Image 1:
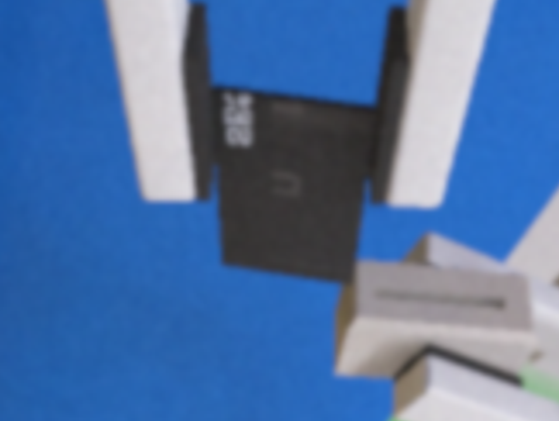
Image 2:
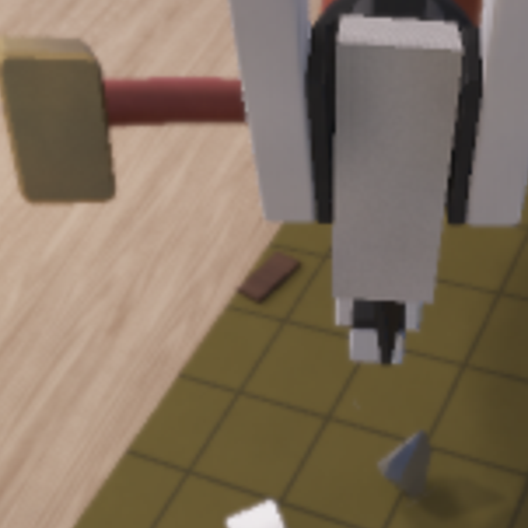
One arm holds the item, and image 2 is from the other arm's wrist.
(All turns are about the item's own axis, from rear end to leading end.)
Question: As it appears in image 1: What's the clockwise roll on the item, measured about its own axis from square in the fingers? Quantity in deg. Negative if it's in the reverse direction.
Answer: 10
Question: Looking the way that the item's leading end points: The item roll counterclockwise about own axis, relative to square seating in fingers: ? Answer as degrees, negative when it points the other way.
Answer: -10
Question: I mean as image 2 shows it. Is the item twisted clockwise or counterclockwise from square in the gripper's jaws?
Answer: counterclockwise
